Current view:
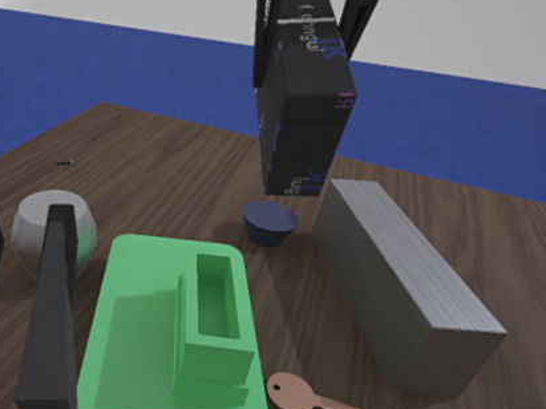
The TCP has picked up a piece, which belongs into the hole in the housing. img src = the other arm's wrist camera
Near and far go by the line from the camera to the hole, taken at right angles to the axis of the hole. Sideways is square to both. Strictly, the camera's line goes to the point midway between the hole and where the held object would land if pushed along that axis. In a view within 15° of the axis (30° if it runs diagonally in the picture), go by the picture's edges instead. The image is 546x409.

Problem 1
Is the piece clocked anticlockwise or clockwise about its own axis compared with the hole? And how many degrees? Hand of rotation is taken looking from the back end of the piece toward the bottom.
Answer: 0.9° clockwise
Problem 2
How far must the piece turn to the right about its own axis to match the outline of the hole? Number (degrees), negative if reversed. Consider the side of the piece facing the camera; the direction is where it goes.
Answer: 0.9
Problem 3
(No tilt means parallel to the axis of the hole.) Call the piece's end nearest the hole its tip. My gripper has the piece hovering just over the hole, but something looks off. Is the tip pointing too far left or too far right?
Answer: Too far right.
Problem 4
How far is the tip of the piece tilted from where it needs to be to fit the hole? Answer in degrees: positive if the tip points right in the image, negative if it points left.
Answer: +1.8°
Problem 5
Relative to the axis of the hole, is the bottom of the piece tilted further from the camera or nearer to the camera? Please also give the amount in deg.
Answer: 21.3° further
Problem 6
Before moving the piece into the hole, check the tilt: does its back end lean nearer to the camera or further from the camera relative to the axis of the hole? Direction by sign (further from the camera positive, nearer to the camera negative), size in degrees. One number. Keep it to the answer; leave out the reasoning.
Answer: -21.3
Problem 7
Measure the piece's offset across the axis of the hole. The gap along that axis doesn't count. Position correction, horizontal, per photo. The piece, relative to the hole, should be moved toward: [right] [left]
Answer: Left
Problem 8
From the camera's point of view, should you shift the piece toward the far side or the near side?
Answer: The far side
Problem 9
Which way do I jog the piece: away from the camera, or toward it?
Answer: away
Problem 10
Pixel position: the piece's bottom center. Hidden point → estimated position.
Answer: (283, 136)
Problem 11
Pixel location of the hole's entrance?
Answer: (216, 291)
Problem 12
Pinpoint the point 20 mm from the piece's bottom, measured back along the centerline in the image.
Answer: (294, 90)
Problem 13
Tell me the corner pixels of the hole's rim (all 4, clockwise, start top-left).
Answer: (196, 253), (230, 256), (240, 340), (198, 334)
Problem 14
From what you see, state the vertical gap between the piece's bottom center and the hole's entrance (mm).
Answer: 86.8
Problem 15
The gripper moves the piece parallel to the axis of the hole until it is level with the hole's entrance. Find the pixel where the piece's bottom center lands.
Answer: (238, 307)
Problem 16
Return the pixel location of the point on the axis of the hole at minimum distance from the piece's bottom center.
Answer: (252, 124)
